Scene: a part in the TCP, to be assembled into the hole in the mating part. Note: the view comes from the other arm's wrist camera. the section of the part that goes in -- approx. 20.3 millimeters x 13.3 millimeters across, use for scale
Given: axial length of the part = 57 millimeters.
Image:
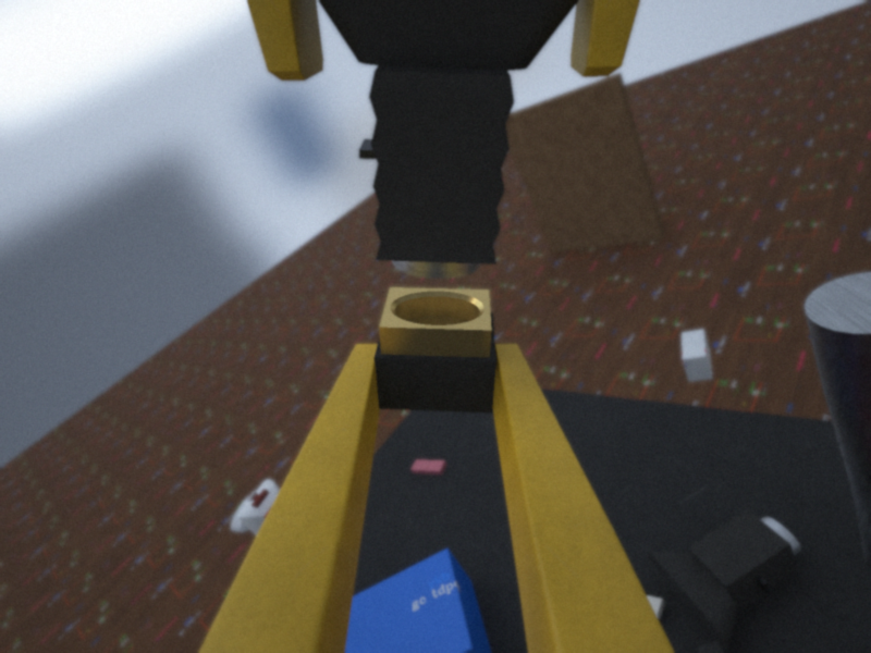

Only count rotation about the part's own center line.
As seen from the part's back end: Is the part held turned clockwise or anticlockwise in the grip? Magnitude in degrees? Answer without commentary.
anticlockwise, 2°
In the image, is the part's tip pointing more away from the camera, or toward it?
away
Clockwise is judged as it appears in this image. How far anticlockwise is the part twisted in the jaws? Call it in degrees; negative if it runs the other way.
2
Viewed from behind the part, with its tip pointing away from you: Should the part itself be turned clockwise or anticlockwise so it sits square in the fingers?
clockwise
